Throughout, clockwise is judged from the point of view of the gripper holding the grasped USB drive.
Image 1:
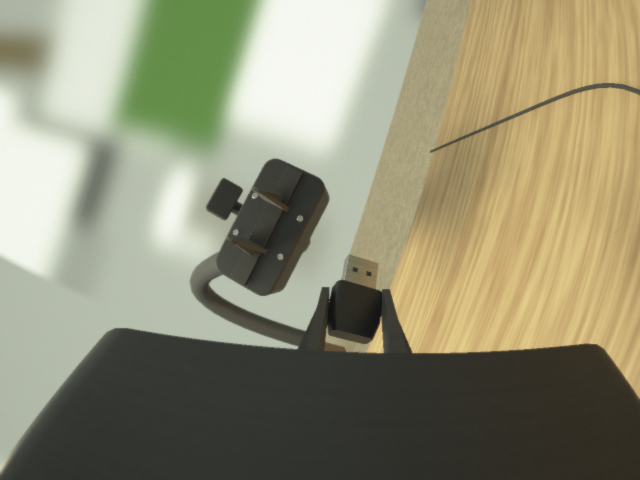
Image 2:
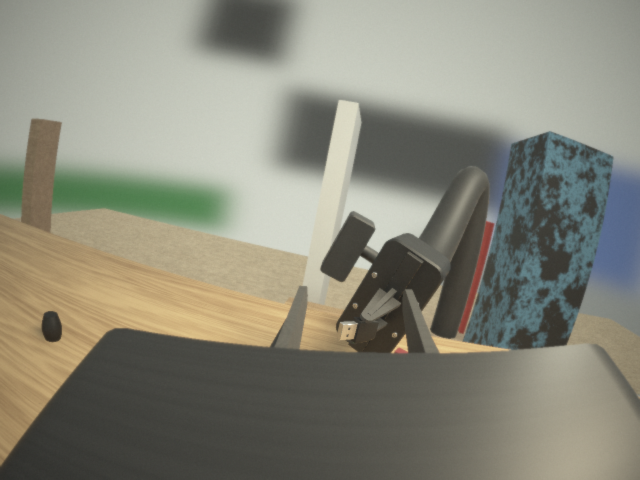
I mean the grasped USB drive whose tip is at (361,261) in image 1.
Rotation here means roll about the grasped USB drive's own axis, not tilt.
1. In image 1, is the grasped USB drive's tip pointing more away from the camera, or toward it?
away
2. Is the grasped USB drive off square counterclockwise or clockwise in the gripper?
clockwise
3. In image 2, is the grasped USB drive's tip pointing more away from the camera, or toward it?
toward
